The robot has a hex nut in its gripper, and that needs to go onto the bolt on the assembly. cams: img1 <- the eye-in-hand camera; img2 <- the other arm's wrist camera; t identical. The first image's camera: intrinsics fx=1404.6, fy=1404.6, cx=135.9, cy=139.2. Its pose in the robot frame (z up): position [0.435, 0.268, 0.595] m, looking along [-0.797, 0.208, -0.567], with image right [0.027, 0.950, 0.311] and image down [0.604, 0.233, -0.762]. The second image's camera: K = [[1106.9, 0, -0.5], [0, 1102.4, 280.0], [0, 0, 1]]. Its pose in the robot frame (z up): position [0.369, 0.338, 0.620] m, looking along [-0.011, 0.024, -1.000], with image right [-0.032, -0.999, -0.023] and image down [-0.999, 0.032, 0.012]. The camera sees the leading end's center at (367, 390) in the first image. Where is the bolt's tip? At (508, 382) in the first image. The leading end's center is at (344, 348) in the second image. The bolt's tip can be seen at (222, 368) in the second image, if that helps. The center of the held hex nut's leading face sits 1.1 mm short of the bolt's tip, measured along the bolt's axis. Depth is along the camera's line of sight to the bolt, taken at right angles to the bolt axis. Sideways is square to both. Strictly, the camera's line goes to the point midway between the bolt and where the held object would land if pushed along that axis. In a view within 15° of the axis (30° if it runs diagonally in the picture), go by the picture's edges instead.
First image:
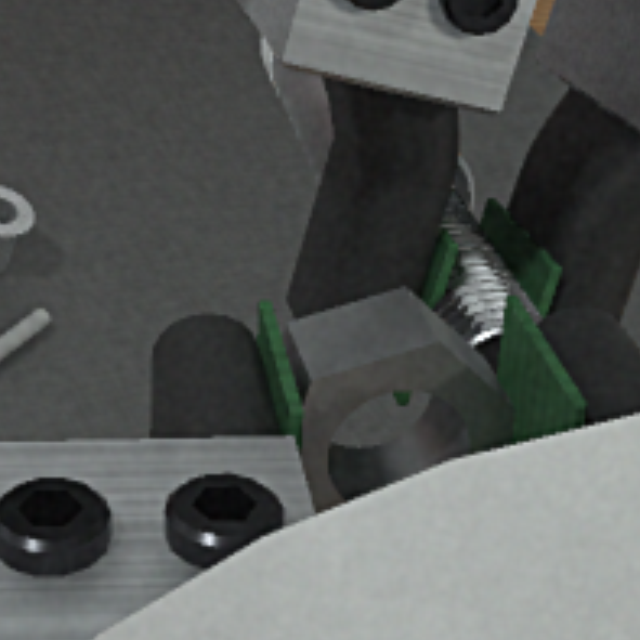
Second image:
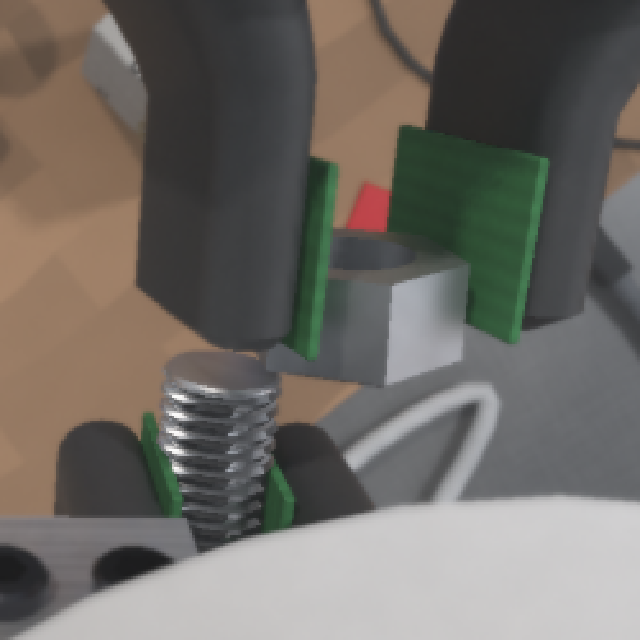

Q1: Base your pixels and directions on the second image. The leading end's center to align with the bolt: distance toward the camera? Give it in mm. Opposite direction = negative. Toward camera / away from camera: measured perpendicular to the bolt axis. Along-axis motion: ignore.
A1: 5.8
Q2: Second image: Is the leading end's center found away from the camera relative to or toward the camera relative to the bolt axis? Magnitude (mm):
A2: away, 5.8 mm
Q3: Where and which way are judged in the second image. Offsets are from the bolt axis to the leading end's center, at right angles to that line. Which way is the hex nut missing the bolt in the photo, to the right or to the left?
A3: It's missing it to the right.
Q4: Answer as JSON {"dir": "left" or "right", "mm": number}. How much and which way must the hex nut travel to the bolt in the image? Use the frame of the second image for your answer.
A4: {"dir": "left", "mm": 9.7}
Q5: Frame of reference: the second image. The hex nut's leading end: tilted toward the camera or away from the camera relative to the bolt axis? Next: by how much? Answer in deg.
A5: away, 1°
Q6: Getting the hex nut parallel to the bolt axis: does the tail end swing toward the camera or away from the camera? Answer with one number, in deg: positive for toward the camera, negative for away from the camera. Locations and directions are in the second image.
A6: -1
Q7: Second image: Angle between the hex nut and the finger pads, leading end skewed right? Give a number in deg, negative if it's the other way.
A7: 4
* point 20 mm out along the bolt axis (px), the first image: (599, 541)
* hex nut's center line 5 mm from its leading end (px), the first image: (385, 426)
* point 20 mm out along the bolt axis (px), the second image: (245, 130)
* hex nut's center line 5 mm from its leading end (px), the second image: (348, 292)
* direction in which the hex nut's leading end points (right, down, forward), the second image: [0.04, 0.96, 0.29]
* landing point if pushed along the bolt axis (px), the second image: (343, 360)
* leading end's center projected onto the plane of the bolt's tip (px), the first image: (364, 382)
